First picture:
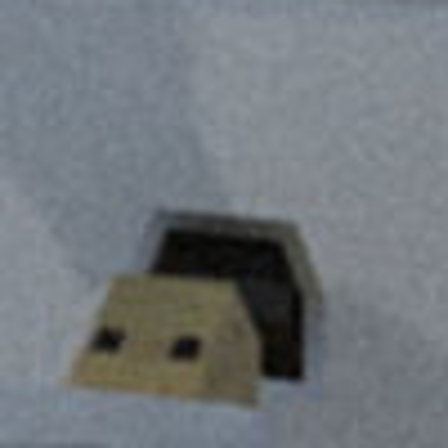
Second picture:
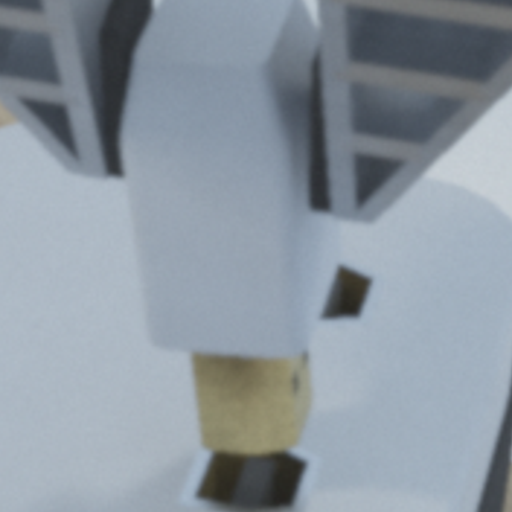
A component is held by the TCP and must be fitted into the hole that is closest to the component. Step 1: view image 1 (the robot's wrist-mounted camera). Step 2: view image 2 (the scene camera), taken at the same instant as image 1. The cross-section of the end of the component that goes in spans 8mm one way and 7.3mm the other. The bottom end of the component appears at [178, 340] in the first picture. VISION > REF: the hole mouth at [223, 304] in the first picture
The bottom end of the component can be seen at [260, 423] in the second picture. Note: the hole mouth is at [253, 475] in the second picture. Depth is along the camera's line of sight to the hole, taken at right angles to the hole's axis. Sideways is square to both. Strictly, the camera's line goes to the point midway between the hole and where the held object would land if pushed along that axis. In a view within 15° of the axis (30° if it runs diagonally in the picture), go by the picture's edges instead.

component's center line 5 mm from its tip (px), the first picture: [154, 403]
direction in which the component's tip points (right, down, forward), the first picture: [0.22, -0.38, 0.90]
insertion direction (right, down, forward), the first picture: [0.26, -0.24, 0.94]
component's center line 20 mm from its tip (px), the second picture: [237, 212]
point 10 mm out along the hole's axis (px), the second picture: [262, 375]
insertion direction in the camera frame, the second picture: [0.00, 0.75, 0.67]
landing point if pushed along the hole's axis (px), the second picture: [256, 466]
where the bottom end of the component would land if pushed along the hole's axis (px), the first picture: [200, 302]
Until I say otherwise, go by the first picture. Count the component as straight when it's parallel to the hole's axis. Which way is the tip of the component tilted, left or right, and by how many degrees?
Left, 5.7 degrees
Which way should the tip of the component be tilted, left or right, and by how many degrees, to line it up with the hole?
Right, 5.7 degrees
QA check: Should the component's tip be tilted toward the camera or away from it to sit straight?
The tip should be tilted 6.5° away from the camera.
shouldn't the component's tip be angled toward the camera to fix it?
no
